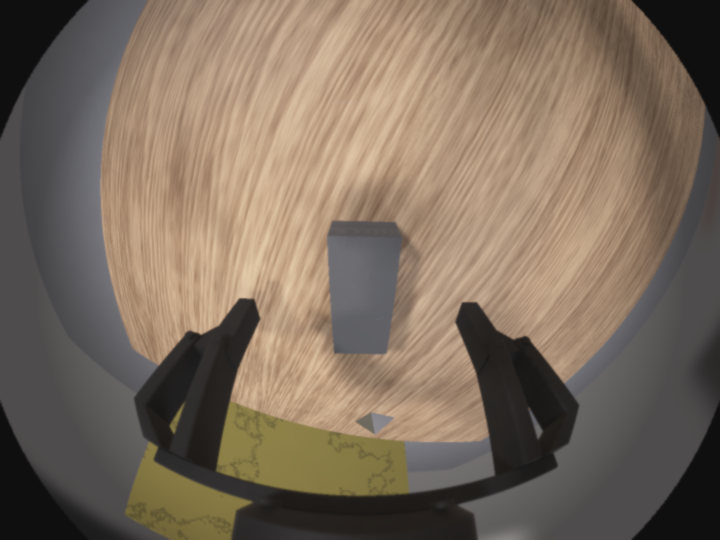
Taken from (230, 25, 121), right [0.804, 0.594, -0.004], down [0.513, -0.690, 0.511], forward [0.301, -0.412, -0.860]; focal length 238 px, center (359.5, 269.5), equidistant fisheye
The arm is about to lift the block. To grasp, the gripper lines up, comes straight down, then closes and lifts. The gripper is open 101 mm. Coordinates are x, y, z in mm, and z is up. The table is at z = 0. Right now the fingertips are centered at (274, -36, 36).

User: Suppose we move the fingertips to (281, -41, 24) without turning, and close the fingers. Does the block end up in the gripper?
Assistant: No.

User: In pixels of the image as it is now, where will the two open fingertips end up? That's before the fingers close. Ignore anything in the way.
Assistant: (272, 307) and (452, 310)

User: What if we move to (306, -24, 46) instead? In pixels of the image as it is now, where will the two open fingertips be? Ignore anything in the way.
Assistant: (319, 340) and (510, 334)

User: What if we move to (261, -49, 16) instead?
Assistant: (242, 290) and (415, 295)
